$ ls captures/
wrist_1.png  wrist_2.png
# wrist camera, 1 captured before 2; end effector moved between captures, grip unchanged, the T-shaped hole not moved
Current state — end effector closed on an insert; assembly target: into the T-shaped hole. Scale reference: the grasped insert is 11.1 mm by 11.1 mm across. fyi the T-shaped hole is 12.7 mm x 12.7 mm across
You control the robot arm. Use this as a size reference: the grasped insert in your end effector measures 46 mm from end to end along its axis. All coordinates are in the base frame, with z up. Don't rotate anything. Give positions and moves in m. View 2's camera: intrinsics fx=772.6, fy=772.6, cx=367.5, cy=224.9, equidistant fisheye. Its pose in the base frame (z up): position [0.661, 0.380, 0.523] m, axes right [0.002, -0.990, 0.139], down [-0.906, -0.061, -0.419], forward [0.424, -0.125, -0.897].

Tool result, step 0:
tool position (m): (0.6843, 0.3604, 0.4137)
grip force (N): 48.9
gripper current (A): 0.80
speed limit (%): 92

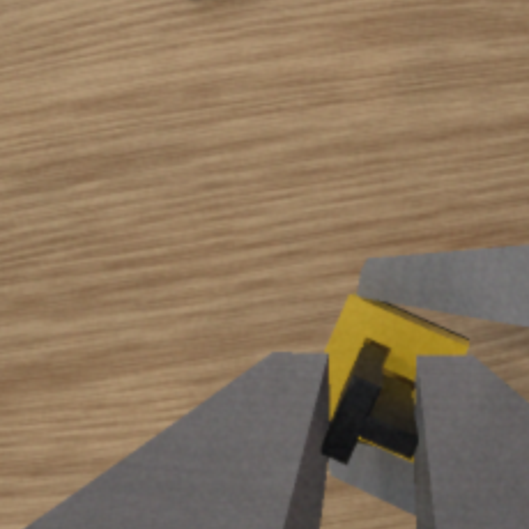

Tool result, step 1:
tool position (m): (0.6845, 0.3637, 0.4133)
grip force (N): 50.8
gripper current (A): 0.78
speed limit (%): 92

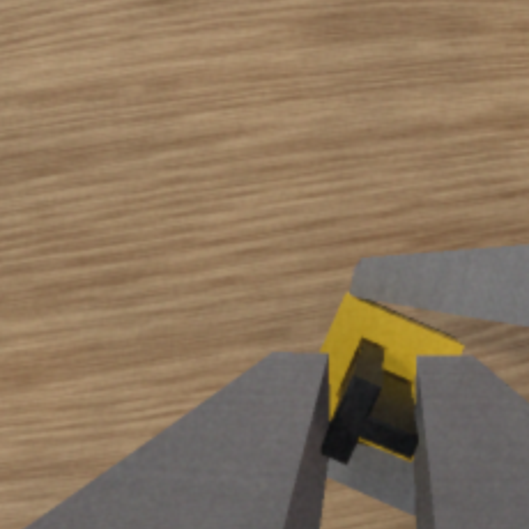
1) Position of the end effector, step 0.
(0.6843, 0.3604, 0.4137)
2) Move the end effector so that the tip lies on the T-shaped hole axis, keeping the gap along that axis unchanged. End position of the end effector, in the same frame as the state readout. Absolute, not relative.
(0.6839, 0.3639, 0.4130)
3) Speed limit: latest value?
92%
